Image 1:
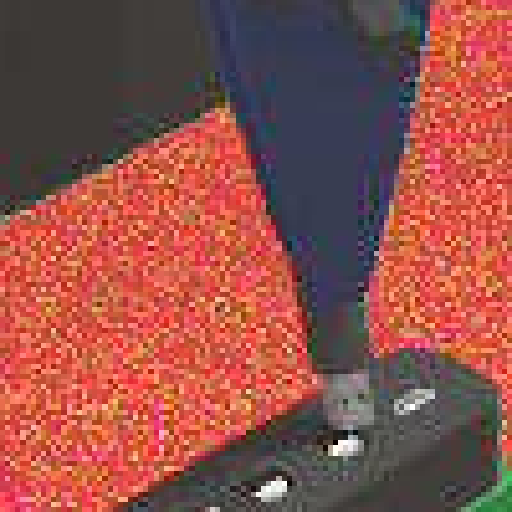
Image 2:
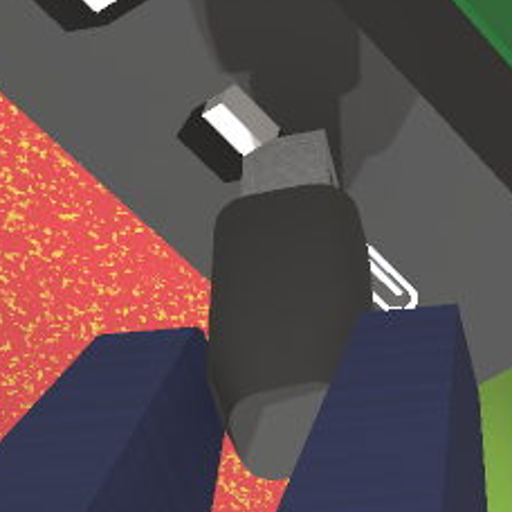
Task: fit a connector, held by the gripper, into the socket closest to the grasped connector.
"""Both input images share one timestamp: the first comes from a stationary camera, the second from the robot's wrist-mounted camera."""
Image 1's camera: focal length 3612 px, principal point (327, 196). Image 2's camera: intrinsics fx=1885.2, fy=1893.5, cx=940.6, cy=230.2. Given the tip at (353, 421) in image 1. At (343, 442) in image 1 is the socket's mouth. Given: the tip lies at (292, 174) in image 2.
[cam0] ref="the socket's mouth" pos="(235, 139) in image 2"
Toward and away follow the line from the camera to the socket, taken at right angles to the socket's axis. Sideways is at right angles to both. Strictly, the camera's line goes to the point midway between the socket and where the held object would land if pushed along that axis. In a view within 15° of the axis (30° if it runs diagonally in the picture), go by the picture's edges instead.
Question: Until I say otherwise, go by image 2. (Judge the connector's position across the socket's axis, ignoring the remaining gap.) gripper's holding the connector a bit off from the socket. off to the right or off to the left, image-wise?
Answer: to the right
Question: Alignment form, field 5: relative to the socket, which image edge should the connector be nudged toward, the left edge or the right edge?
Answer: Left edge
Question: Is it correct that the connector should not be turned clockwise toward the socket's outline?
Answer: Yes
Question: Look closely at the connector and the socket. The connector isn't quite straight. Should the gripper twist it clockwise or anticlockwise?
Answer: anticlockwise
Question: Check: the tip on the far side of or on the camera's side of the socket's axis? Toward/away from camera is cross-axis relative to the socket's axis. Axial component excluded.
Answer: Far side
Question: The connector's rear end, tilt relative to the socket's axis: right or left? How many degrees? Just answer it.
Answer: Right, 7°
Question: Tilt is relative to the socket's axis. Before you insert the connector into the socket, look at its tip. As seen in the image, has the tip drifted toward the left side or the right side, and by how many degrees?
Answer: The left side, 7 degrees
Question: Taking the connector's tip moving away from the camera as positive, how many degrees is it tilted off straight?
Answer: 10°
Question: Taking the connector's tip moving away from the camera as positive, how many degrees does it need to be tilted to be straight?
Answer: -10°
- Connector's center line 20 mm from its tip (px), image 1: (333, 324)
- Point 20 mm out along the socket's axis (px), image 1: (339, 351)
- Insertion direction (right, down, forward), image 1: [0.04, 0.87, 0.50]
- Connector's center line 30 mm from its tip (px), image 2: (294, 360)
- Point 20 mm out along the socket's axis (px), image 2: (186, 280)
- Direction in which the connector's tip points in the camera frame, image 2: [-0.29, -0.50, 0.82]
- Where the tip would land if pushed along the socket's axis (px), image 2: (294, 166)
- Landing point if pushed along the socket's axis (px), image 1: (354, 426)
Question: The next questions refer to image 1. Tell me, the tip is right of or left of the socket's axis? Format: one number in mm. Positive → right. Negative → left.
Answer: +2.1
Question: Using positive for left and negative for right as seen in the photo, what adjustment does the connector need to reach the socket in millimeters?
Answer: +2.1 mm
